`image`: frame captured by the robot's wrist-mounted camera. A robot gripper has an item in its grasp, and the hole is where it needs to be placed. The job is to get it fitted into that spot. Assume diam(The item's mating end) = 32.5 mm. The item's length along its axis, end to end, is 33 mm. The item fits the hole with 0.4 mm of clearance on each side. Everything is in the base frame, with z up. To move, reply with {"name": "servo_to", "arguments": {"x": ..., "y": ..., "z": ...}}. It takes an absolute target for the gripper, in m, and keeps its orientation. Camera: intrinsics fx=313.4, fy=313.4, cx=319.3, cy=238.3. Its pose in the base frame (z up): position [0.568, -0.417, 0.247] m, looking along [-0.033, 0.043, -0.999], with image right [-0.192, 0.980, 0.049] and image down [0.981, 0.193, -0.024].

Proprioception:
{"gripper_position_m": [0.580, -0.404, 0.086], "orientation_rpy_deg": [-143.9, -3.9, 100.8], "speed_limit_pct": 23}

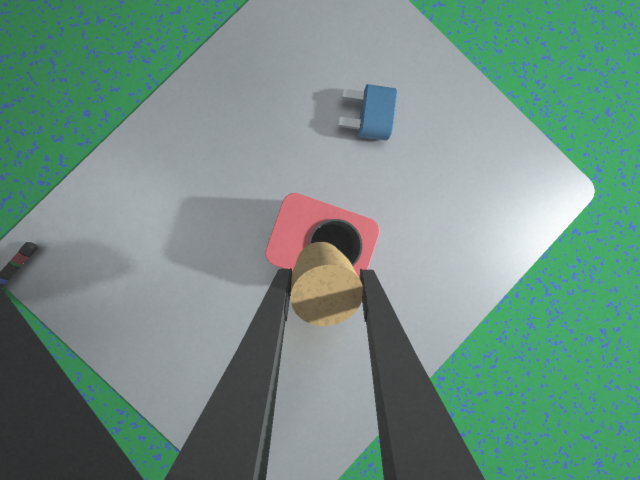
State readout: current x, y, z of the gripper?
[0.580, -0.404, 0.086]

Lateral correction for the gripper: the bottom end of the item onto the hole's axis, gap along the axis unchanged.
{"name": "servo_to", "arguments": {"x": 0.568, "y": -0.394, "z": 0.086}}
